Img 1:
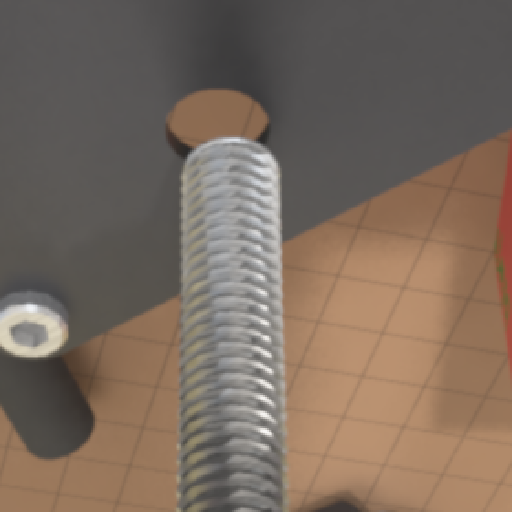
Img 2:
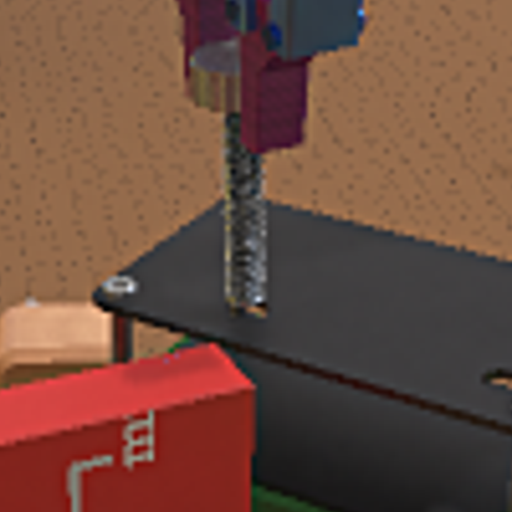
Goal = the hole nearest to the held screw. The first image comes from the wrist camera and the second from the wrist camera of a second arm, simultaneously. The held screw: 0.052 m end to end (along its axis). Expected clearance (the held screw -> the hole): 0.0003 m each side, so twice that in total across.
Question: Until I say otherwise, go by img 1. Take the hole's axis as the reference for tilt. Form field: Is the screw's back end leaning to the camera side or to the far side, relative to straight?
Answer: The back end leans 2° to the far side.
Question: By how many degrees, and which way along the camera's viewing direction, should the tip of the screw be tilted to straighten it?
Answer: 2° away from the camera
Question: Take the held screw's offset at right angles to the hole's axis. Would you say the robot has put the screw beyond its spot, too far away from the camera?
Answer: Yes
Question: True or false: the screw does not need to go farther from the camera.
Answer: True
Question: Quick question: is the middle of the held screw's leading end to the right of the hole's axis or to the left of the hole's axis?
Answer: right
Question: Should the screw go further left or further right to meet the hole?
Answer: left
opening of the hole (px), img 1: [217, 130]
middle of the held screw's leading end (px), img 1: [230, 169]
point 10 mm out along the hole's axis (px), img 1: [217, 214]
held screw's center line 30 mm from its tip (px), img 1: [232, 466]
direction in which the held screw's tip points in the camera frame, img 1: [0.00, -0.78, 0.63]
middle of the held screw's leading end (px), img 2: [245, 298]
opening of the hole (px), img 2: [248, 307]
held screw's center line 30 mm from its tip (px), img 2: [242, 163]
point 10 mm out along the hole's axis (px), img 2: [249, 264]
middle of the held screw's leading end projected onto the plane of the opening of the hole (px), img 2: [244, 311]
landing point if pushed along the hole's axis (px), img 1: [230, 143]
